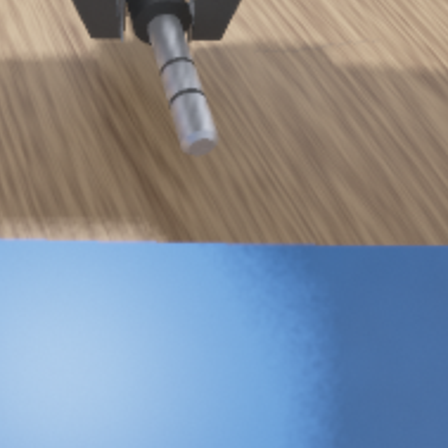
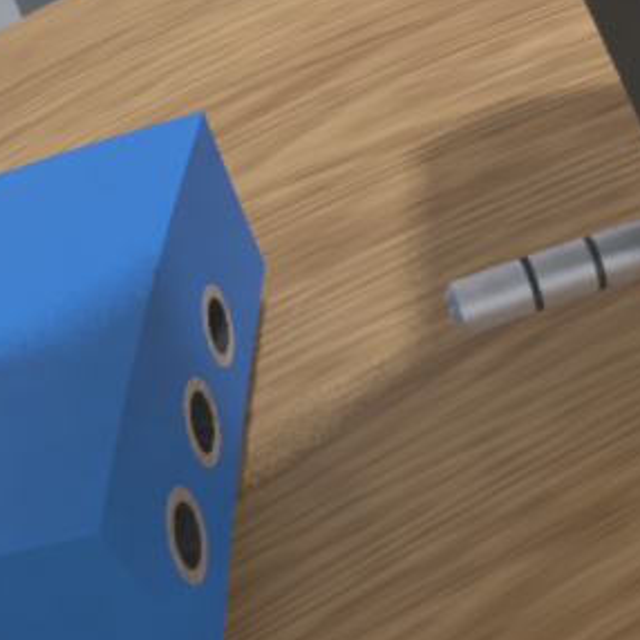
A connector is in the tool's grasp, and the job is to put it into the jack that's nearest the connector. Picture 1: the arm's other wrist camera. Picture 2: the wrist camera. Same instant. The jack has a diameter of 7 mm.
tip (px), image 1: (201, 147)
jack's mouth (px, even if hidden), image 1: (178, 301)
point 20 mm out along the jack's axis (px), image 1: (179, 179)
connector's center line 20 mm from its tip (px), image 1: (174, 60)
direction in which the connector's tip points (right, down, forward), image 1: [0.20, 0.84, -0.51]
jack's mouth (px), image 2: (218, 325)
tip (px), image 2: (451, 312)
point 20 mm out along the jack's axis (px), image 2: (380, 290)
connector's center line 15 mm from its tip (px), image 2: (576, 268)
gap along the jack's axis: 27.8 mm
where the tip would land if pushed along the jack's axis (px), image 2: (220, 359)
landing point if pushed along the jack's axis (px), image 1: (204, 307)

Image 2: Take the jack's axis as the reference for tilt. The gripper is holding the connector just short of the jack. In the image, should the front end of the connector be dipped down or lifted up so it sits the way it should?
up

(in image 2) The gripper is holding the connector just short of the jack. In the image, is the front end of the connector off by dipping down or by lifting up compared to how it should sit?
down

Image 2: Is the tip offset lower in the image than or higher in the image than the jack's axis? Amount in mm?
3.9 mm lower

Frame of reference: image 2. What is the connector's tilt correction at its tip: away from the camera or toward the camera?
The tip needs 9° away from the camera.

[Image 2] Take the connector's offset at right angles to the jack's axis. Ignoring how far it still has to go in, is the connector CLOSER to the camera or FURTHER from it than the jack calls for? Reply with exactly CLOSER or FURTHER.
CLOSER

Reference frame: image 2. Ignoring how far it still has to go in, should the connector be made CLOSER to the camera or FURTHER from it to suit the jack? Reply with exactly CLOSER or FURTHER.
FURTHER
